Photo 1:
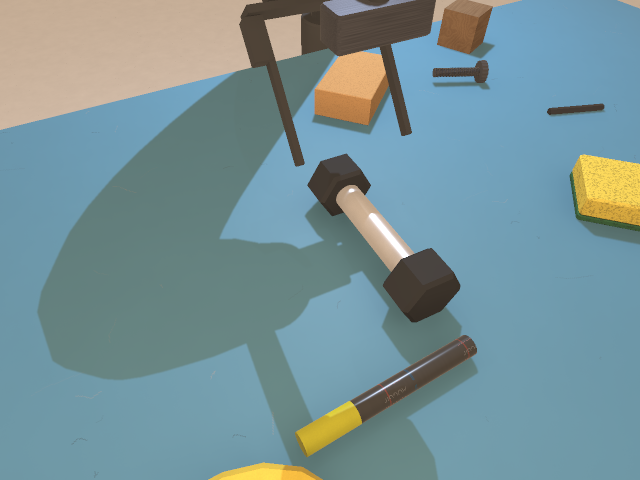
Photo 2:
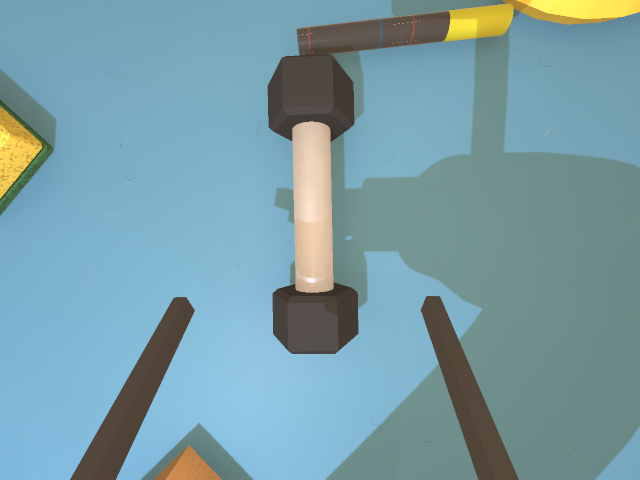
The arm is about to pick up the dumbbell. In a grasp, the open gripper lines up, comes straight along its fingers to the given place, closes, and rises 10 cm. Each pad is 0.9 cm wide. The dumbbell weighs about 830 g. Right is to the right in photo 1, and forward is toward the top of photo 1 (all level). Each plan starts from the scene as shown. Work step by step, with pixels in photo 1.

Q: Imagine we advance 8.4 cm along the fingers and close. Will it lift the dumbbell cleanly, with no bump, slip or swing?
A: Open fingertips: (331, 264) and (426, 228)
Their height above the table: 1.3 cm
Way in: clear.
The fingers overlap it by 3.3 cm from their tips.
Width at the pads: 2.3 cm
Once gripped, the pads press on it head-on.
Weight: about 830 g
Center of mass: (376, 230)
The pads can hold that.
Answer: Yes

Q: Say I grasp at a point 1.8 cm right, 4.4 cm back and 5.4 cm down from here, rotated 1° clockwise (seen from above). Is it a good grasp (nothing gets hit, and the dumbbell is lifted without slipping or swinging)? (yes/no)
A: Open fingertips: (323, 251) and (421, 217)
Their height above the table: 2.3 cm
Way in: clear.
The fingers overlap it by 1.9 cm from their tips.
Width at the pads: 2.3 cm
Once gripped, the pads press on it head-on.
Weight: about 830 g
Center of mass: (376, 230)
The pads can hold that.
Answer: yes

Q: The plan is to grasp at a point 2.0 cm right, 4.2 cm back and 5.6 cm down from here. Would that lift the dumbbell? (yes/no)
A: Open fingertips: (326, 251) and (422, 216)
Their height above the table: 2.2 cm
Way in: clear.
The fingers overlap it by 2.1 cm from their tips.
Width at the pads: 2.3 cm
Once gripped, the pads press on it head-on.
Weight: about 830 g
Center of mass: (376, 230)
The pads can hold that.
Answer: yes

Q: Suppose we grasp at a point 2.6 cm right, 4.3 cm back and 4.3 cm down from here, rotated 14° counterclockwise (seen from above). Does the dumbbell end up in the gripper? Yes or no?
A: Open fingertips: (343, 251) and (423, 199)
Their height above the table: 3.5 cm
Way in: clear.
The fingers overlap it by 0.5 cm from their tips.
They meet a corner or a slope.
That's too steep for friction to hold.
Answer: No

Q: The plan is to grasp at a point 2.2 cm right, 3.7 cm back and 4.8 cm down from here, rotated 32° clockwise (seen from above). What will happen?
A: Open fingertips: (323, 218) and (436, 227)
Their height above the table: 3.0 cm
Way in: clear.
The fingers overlap it by 1.1 cm from their tips.
They meet a corner or a slope.
That's too steep for friction to hold.
Answer: It slips out of the fingers as they lift.

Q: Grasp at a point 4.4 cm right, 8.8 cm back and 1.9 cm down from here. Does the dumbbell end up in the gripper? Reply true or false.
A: Open fingertips: (363, 266) and (472, 224)
Their height above the table: 5.9 cm
Way in: clear.
Between the pads: nothing. They close 1.2 cm short of it.
Answer: false

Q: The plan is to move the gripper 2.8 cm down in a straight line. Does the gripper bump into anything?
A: Path of the gripper's tip: (355, 149) to (353, 176)
Height above the table: 7.8 cm to 5.0 cm
Nothing is in the way.
Answer: No

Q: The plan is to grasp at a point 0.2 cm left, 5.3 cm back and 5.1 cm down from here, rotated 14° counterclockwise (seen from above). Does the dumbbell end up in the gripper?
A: Open fingertips: (306, 267) and (391, 213)
Their height above the table: 2.7 cm
Way in: clear.
The fingers overlap it by 1.6 cm from their tips.
Width at the pads: 2.3 cm
Once gripped, the pads press on it about 5° from head-on.
Weight: about 830 g
Center of mass: (376, 230)
The pads can hold that.
Answer: Yes.
